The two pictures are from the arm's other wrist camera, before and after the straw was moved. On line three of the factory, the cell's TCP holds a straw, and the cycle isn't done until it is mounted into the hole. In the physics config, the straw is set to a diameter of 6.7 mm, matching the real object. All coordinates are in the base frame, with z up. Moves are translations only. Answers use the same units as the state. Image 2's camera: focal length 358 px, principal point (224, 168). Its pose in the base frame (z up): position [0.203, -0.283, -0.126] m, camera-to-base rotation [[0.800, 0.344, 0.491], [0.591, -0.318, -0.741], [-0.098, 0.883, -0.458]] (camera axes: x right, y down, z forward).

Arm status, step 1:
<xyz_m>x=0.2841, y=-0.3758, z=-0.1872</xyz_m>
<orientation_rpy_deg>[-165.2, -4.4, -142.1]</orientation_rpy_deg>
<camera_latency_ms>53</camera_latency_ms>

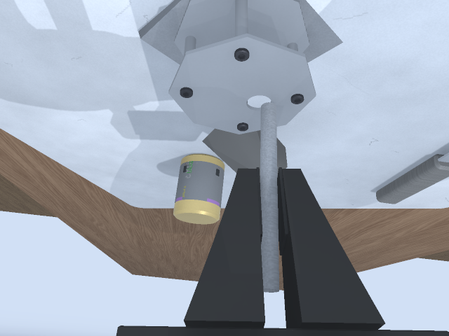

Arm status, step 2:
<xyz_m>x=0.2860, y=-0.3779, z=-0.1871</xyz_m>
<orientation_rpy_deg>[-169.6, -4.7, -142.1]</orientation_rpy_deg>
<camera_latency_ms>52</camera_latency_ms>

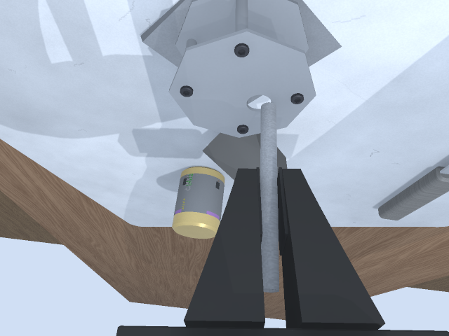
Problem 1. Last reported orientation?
[-169.6, -4.7, -142.1]

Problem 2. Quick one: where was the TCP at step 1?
x=0.2841, y=-0.3758, z=-0.1872
